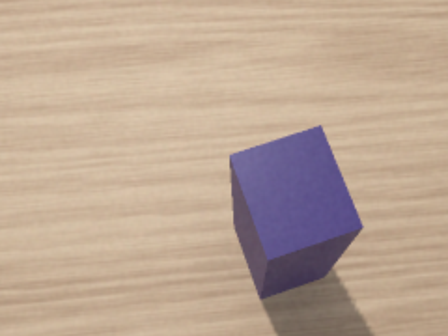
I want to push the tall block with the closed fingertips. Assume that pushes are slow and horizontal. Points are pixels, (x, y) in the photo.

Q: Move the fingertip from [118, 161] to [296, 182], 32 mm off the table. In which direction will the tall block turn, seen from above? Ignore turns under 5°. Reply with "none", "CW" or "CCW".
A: CW
